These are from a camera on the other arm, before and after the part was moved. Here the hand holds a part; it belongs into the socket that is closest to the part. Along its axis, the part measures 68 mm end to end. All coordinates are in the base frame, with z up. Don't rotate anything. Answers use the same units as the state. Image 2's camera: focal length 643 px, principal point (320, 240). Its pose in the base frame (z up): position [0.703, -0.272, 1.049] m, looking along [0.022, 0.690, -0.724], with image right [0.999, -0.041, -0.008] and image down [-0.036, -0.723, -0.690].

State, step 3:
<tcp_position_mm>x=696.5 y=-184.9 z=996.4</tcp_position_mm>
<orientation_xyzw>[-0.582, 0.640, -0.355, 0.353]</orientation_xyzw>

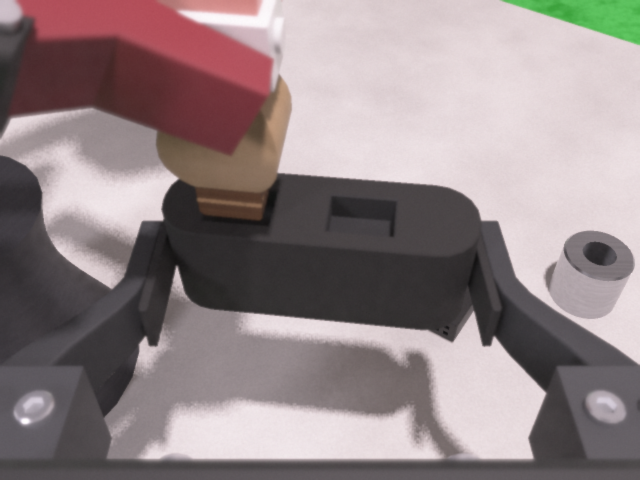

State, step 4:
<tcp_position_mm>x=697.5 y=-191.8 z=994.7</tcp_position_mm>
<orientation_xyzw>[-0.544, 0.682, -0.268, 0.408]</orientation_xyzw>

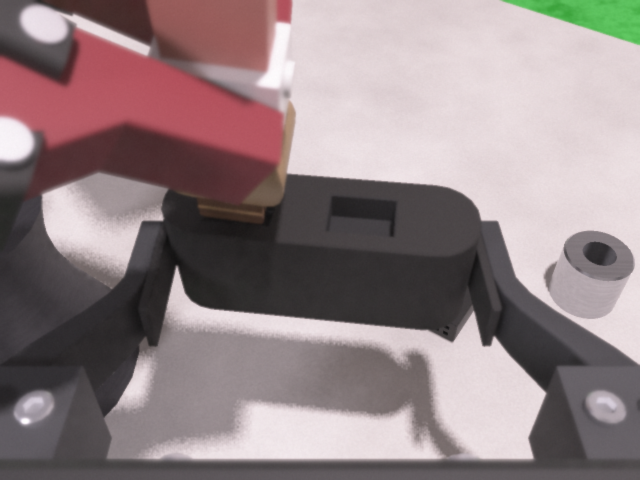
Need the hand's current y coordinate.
-191.8 mm

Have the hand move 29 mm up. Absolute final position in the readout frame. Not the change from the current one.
x=697.5 y=-191.8 z=1023.7
